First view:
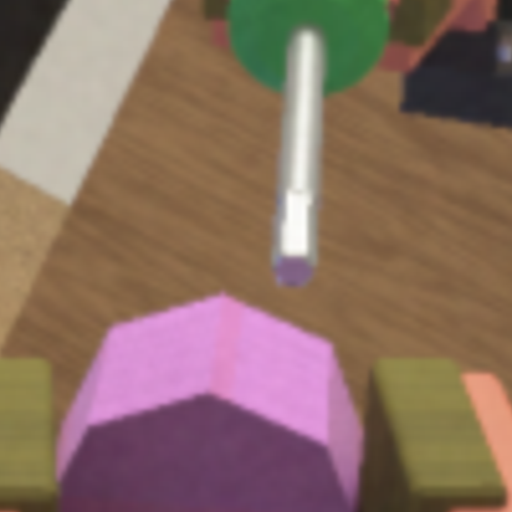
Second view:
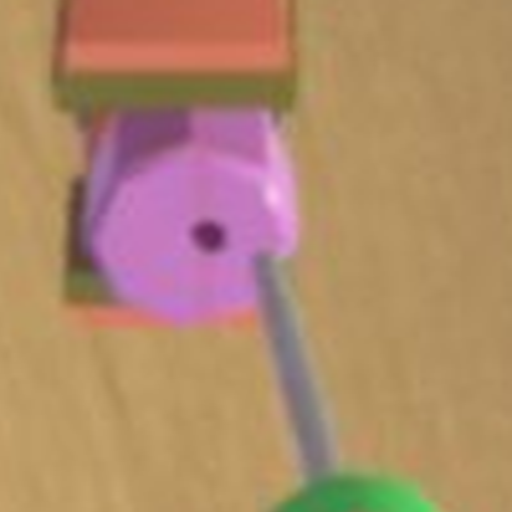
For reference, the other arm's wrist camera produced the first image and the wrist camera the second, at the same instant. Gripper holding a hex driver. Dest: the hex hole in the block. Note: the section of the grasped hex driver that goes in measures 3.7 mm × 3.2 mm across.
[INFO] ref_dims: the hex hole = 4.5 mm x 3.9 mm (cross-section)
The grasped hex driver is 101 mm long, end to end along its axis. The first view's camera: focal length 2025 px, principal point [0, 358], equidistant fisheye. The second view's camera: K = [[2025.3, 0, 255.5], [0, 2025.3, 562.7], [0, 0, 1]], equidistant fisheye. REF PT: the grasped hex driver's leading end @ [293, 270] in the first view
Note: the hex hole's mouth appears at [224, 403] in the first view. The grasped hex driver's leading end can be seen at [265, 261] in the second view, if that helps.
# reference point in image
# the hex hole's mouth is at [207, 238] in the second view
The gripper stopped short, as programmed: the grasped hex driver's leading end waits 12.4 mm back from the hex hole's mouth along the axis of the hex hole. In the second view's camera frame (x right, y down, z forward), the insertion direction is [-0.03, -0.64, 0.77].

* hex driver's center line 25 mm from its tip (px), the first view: [302, 125]
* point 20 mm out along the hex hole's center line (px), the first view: [238, 290]
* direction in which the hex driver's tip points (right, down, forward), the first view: [-0.15, 0.57, -0.81]
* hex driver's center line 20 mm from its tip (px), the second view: [297, 372]
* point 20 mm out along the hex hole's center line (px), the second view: [208, 340]
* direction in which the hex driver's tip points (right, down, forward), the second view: [-0.14, -0.64, 0.75]
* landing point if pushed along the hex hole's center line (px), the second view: [262, 201]
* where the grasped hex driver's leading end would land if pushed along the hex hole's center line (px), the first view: [288, 341]

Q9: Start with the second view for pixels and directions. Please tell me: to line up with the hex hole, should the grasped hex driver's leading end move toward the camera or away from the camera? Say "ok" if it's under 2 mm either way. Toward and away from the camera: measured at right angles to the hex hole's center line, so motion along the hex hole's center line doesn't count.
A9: away

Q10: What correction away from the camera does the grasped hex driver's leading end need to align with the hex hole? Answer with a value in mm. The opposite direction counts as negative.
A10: 4.3

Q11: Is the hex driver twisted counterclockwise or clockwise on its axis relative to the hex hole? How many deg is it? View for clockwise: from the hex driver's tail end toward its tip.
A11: Unclear from this view: probably between 9° clockwise and 20° counterclockwise. I'd look again from closer, or from another side.

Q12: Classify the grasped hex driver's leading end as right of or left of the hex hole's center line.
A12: right
